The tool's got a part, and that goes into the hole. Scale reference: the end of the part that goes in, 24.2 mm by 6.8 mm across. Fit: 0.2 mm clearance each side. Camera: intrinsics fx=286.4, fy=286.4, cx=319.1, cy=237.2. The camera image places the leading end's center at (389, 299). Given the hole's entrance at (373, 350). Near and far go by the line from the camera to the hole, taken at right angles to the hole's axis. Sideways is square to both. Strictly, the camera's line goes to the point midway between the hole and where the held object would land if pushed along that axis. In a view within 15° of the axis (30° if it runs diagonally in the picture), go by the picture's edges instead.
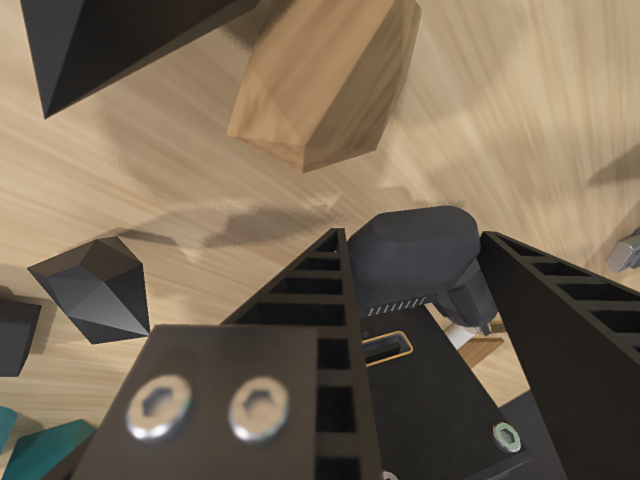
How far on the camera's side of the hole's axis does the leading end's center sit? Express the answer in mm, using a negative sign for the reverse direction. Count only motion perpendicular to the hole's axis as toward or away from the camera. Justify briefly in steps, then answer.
Leading end at (389, 299), hole at (373, 350)
Gap along the axis ≈ 27.6 mm
Pushed straight in, it lands at (374, 353)
Its miss has a component of 2.3 px nearer to the camera
Scale that way ≈ 2.76 px/mm
Offset = 2.3 / 2.76 = 0.8 mm
Answer: 0.8
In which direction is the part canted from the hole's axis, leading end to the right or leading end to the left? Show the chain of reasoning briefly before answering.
Leading end at (389, 299)
20 mm back along its center line: (413, 248)
If it were straight, that would be at (405, 242)
The difference has a component of 9.4 px to the right
At about 4.79 px/mm, that's 9.4 / 4.79 = 2.0 mm
Its back end leans asin(2.0 / 20) = 6° that way, so its leading end points to the left
Answer: Left
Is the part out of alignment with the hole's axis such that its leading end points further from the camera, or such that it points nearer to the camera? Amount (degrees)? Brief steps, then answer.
If it were straight, the part would be seen about 40° from end-on
It's seen about 38° from end-on
Its back end leans 40 - 38 = 2° nearer to the camera, so its leading end points further from the camera
Answer: 2° further
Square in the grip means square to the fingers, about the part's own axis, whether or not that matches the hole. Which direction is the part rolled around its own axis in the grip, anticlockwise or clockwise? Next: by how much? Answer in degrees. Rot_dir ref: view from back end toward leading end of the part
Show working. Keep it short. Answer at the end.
Across its leading end, its midline runs from (383, 289) to (394, 311)
Square in the fingers, that would run from (387, 289) to (391, 311)
So it's rolled about 17° anticlockwise
Answer: 17° anticlockwise
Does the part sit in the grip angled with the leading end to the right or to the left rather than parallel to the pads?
Left
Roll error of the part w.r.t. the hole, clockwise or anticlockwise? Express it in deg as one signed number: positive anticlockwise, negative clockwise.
-1
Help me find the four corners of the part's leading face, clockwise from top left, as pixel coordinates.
(342, 297), (422, 282), (434, 302), (350, 320)
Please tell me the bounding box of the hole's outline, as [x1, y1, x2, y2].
[335, 331, 412, 371]
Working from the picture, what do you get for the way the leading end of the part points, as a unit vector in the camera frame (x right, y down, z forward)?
[-0.09, 0.71, 0.70]
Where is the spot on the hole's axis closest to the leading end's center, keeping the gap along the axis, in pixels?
(388, 297)
